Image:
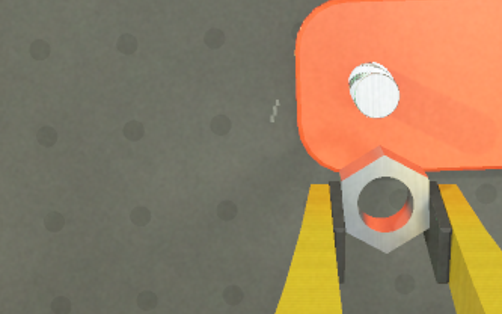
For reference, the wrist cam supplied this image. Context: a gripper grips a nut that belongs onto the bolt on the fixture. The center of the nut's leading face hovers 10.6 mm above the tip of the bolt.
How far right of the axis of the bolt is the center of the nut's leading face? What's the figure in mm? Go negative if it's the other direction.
-0.4
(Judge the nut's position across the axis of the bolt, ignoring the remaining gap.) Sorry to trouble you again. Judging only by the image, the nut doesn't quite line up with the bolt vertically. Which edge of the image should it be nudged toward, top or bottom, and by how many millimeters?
Top, 13.1 mm
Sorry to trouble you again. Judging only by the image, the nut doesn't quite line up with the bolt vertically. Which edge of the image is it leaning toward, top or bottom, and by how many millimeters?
Bottom, 13.1 mm
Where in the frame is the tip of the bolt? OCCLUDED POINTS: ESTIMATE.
(377, 96)
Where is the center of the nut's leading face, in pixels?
(380, 191)
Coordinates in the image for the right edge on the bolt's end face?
(400, 96)
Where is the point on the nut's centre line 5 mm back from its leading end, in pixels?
(384, 201)
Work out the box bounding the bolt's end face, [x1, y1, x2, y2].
[354, 73, 400, 118]
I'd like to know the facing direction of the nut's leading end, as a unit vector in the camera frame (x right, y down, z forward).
[0.00, -0.06, 1.00]
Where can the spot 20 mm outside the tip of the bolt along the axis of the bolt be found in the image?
(391, 120)
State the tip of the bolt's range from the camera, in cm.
15.2 cm
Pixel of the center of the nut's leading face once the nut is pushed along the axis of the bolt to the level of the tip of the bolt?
(374, 173)
